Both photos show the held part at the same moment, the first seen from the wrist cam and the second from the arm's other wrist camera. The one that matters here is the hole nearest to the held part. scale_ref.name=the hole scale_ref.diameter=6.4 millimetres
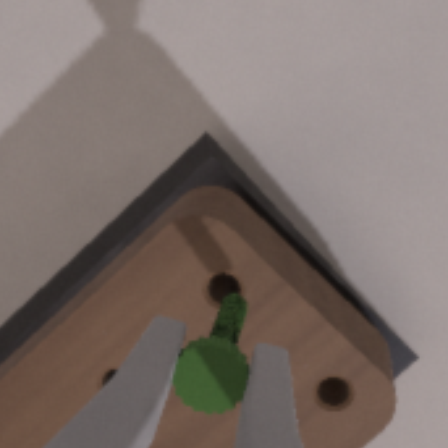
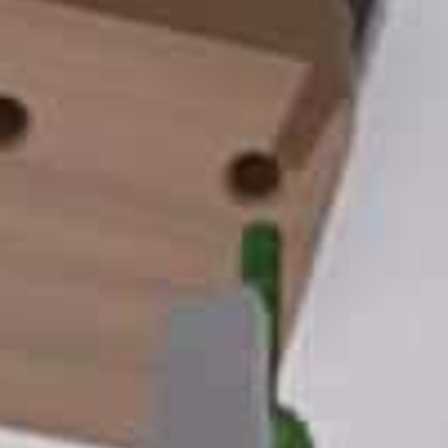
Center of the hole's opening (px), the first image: (223, 290)
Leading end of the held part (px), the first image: (235, 305)
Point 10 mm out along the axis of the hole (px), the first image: (218, 307)
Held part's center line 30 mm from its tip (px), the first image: (214, 365)
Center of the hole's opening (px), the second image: (255, 178)
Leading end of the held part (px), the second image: (261, 237)
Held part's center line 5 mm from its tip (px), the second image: (260, 265)
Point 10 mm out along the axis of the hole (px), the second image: (251, 232)
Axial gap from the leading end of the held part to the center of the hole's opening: 7.4 mm
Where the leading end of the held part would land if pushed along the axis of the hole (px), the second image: (264, 197)
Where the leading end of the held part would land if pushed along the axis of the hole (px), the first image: (238, 292)
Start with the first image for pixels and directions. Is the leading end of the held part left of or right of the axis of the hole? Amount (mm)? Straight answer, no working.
Right, 2.8 mm
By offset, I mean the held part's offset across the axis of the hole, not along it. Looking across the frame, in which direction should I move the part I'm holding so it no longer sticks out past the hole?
To the left.
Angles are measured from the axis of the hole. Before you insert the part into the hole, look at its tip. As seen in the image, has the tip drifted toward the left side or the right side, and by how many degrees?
The right side, 2.0 degrees
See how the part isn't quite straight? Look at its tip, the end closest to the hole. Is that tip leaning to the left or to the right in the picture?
Right
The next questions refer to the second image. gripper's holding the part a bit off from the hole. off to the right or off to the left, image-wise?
to the right
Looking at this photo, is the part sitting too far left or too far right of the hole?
It's sitting too far right.
